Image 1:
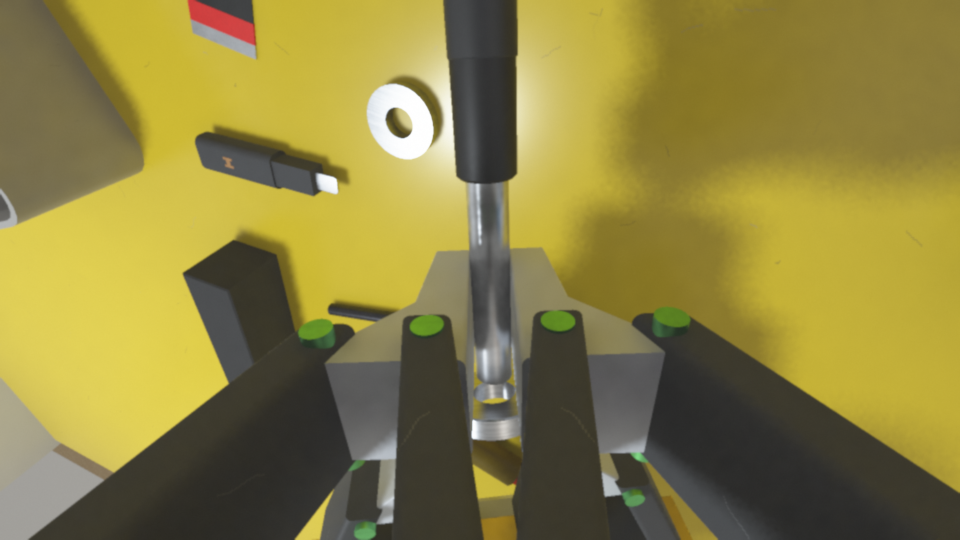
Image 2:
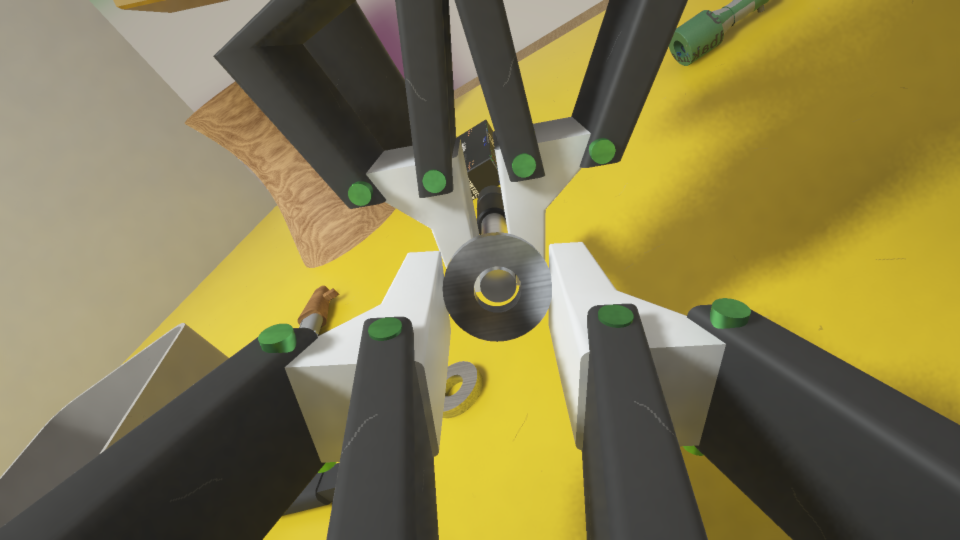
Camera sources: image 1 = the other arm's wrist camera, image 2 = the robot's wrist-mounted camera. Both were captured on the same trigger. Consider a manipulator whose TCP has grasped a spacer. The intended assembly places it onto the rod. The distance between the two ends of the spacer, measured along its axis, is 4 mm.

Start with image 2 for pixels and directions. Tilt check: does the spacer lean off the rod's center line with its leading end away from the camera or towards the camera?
away
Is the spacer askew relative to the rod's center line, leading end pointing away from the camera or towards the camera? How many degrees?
11 degrees away
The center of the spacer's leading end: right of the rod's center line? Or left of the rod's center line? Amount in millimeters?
0.3 mm left
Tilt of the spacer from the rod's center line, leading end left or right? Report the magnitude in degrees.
2 degrees left
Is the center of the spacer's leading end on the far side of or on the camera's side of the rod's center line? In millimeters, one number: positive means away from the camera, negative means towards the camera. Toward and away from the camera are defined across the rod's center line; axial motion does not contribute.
-2.0
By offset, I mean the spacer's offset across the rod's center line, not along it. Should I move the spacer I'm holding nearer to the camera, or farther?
I should move it farther.
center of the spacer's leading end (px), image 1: (494, 391)
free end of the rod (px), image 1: (494, 373)
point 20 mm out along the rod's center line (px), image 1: (496, 442)
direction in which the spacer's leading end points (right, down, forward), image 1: [-0.09, -0.96, -0.26]
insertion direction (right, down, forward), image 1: [-0.04, -0.90, -0.43]
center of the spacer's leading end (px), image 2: (496, 284)
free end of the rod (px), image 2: (498, 286)
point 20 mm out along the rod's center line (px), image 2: (501, 337)
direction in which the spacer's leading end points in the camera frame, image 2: [-0.01, -0.22, 0.98]
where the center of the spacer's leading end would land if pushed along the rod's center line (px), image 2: (496, 277)
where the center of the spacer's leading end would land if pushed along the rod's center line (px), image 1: (493, 379)
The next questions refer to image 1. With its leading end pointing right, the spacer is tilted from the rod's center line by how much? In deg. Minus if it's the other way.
-3
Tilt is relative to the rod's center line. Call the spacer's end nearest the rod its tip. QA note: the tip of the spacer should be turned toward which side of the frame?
Right
